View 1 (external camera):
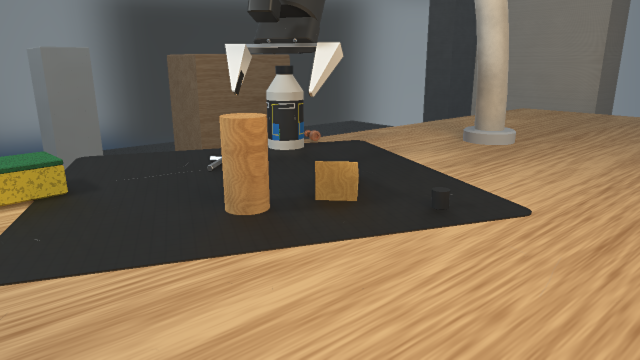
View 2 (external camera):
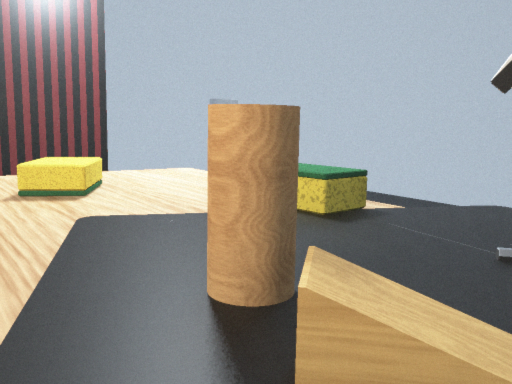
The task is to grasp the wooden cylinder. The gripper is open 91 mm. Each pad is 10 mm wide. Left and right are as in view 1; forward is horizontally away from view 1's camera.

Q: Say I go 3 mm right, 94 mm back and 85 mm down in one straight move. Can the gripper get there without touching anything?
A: No.
